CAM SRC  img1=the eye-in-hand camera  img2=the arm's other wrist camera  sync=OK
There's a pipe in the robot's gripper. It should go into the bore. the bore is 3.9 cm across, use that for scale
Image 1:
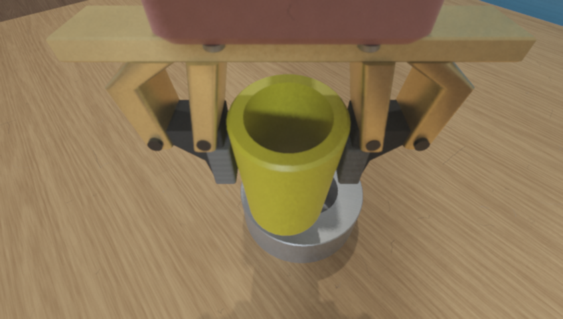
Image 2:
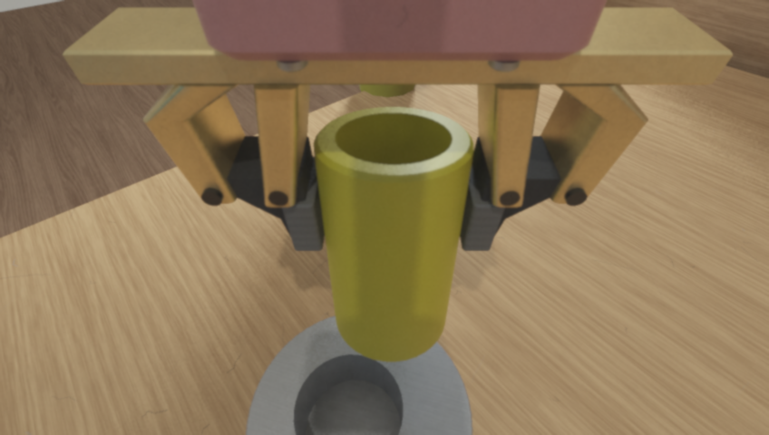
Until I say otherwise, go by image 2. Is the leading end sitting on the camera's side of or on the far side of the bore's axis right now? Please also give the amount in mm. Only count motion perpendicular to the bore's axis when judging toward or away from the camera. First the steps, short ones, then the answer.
Image 2: leading end at [390, 311], bore at [348, 407]
Image 1: leading end at [285, 198], bore at [307, 187]
Let g be the gap along the axis, d the offset away from image 2's camera, and s the offset to the right in image 2
s ≈ 17.1 mm
In image 2 it looks 25.1 mm out along the axis: 0.29 g + 0.94 d - 0.19 s = 25.1
In image 1 it looks -7.3 mm out along the axis: 0.56 g - 0.8 d - 0.22 s = -7.3
Solving: g = 25.5 mm, d = 22.3 mm
Answer: 22.3 mm to the far side
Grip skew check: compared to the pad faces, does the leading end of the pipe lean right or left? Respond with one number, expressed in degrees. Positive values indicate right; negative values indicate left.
0
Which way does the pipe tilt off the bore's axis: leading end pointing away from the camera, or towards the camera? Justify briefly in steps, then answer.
Leading end at [390, 311]
50 mm back along its center line: [392, 193]
If it were straight, that would be at [392, 212]
The difference has a component of 20.2 px away from the camera
At about 2.71 px/mm, that's 20.2 / 2.71 = 7.5 mm
Its rear end leans asin(7.5 / 50) = 9° that way, so its leading end points towards the camera
Answer: Towards
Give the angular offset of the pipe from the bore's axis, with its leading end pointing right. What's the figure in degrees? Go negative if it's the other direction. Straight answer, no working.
-1
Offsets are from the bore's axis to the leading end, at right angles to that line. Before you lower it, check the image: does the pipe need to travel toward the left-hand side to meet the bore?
Yes
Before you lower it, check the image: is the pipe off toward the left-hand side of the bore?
No
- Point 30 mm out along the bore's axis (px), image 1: [311, 158]
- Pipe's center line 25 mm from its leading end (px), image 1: [286, 176]
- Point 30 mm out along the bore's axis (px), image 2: [341, 376]
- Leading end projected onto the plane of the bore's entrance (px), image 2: [389, 343]
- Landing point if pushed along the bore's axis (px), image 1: [285, 221]
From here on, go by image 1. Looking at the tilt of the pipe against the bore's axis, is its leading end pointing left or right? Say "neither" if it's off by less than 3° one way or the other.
neither
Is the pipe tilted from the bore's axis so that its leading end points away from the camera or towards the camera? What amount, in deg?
9° away
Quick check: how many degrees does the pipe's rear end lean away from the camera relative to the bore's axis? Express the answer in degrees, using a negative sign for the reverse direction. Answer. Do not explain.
-9
